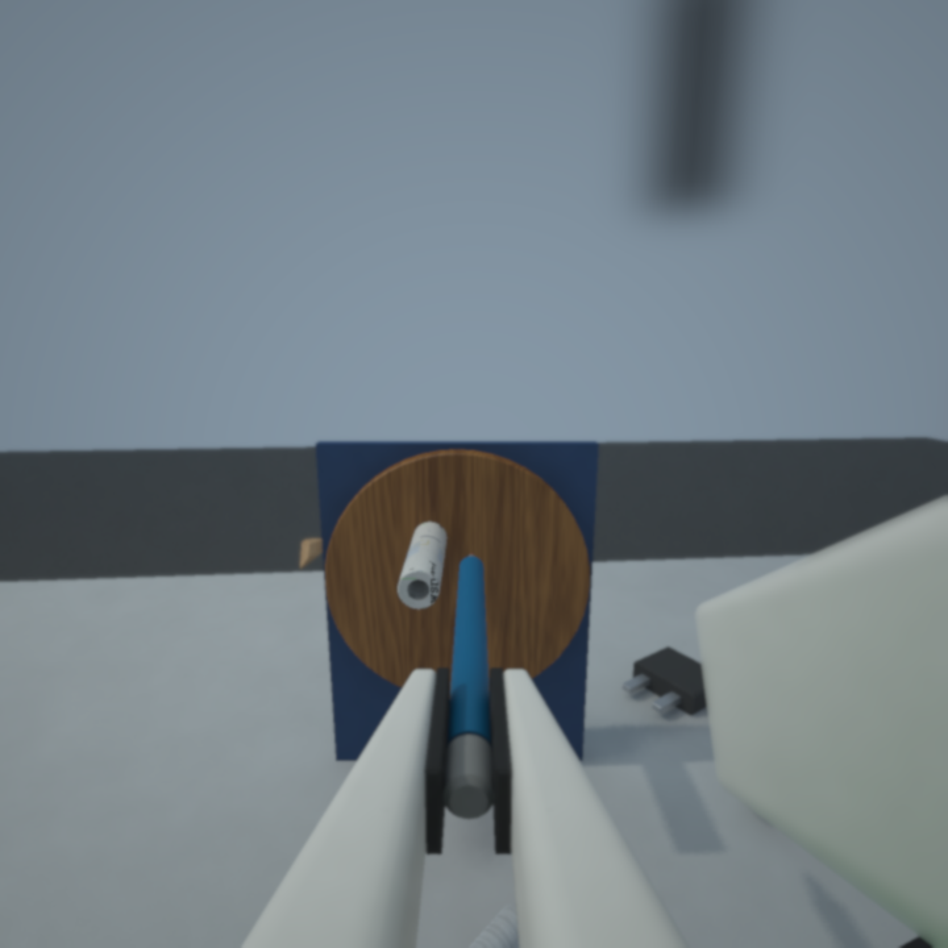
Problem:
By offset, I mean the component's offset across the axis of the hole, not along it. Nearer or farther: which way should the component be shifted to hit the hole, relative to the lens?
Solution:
Farther
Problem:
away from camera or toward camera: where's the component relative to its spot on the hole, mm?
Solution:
toward camera, 19.5 mm
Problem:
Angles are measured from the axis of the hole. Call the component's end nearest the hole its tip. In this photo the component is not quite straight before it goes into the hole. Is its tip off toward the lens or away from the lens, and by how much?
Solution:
Away from the lens, 2°
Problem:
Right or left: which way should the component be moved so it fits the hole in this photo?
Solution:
left
